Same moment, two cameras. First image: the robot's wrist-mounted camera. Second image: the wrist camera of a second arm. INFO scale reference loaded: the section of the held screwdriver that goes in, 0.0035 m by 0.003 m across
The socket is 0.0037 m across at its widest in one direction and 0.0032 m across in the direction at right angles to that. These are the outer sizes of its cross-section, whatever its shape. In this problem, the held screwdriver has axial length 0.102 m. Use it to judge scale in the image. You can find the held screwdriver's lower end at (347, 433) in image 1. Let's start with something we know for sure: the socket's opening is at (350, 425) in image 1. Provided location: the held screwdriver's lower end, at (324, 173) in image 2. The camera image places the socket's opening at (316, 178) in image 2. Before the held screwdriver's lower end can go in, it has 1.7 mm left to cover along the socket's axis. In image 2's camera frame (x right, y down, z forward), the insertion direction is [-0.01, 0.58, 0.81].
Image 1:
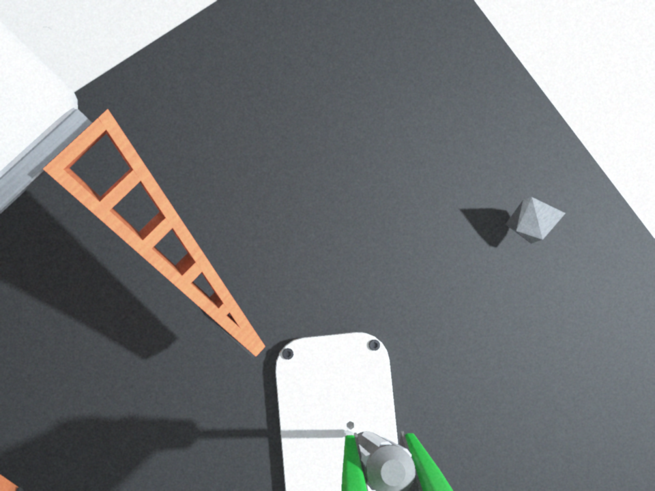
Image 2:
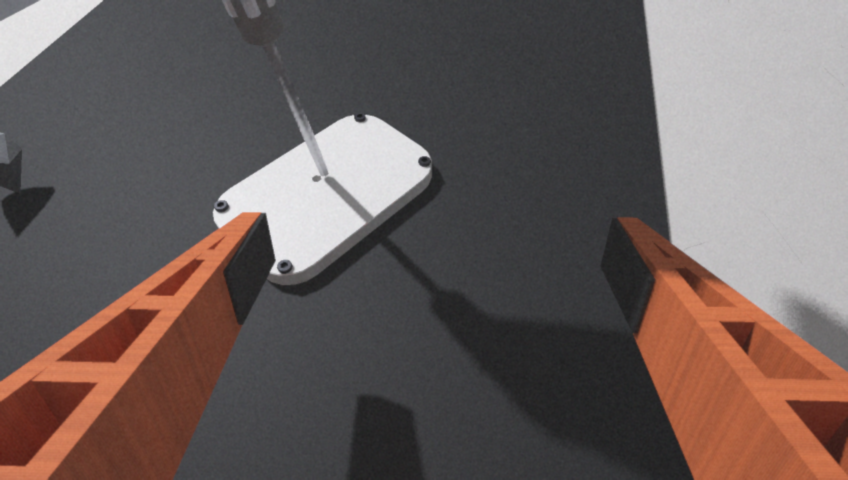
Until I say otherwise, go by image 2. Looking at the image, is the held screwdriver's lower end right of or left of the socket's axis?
right
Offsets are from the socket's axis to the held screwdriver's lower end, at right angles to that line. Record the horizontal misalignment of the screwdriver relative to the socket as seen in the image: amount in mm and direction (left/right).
3.1 mm right
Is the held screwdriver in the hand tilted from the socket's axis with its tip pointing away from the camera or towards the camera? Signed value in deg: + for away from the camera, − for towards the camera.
+5
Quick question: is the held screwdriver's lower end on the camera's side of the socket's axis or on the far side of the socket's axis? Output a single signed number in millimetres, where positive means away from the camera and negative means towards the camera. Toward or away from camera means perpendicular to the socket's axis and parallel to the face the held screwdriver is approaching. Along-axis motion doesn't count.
0.0
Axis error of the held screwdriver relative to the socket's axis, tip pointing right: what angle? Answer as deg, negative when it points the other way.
+7
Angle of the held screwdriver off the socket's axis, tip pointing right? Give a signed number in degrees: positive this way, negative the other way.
+7
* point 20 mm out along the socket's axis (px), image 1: (357, 437)
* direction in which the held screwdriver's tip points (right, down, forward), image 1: [-0.06, 0.24, 0.97]
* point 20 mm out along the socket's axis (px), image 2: (305, 135)
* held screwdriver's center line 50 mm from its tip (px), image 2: (274, 56)
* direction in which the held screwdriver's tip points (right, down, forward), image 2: [0.08, 0.49, 0.87]
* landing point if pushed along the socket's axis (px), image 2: (325, 176)
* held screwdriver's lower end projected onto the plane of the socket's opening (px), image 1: (347, 432)
